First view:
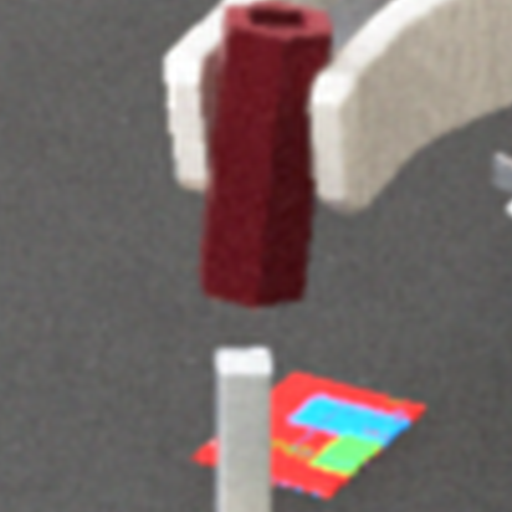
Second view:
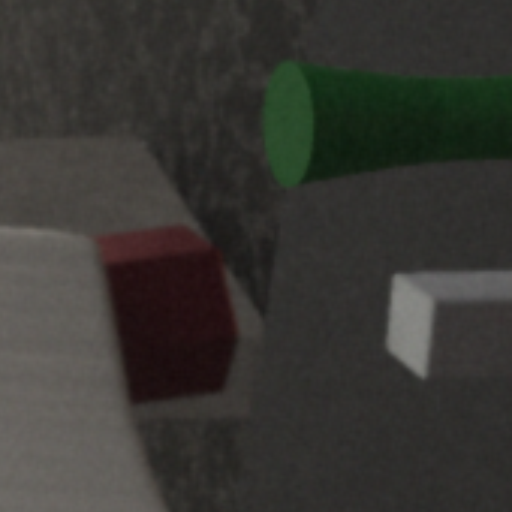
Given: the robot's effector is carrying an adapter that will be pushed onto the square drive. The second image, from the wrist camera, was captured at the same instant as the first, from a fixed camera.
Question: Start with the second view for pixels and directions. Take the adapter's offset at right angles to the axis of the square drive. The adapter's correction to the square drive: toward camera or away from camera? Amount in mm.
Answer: Toward camera, 5.9 mm.
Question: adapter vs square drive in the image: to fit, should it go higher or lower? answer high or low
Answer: low
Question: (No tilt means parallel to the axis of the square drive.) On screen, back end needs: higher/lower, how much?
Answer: Higher, 6°
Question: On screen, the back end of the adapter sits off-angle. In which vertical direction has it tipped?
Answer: Down
